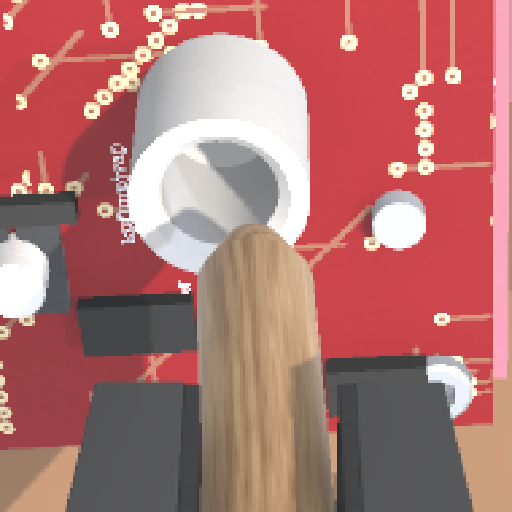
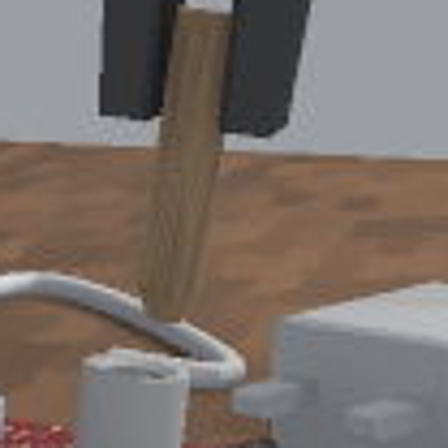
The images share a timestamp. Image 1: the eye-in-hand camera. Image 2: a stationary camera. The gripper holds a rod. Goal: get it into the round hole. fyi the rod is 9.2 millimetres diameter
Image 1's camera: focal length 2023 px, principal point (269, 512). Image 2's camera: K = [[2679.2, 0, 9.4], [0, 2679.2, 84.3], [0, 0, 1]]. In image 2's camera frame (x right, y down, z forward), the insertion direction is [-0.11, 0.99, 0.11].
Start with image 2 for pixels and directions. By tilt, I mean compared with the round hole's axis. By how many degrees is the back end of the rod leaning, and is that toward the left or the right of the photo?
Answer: 2.1°, toward the right.
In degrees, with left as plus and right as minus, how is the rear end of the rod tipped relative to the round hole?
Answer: -2.1°
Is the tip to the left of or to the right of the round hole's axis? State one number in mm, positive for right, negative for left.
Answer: 2.8
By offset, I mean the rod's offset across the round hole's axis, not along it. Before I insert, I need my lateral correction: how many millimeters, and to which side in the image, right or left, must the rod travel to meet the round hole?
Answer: 2.8 mm, left
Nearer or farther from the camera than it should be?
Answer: nearer
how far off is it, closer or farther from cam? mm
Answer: closer, 0.6 mm
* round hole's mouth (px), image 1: (219, 199)
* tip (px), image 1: (252, 249)
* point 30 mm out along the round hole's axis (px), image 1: (211, 417)
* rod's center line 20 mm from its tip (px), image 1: (261, 397)
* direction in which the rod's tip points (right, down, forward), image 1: [-0.04, -0.64, 0.77]
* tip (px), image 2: (162, 319)
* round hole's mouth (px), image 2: (136, 367)
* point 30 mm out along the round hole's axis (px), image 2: (161, 157)
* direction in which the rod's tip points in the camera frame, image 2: [-0.15, 0.98, 0.12]
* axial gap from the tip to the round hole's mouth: 7.4 mm
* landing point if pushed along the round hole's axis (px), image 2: (156, 371)
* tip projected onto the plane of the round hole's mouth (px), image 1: (253, 201)
